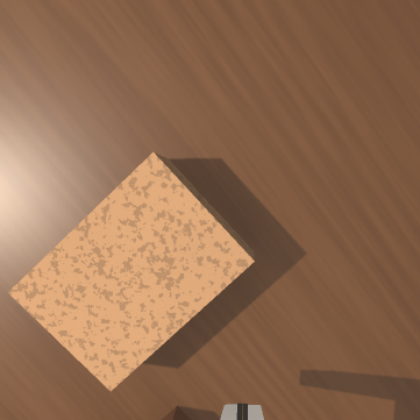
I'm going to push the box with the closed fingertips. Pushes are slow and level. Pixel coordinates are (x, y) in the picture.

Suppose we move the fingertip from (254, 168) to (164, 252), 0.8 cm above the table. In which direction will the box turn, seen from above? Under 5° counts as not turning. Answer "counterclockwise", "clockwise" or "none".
none
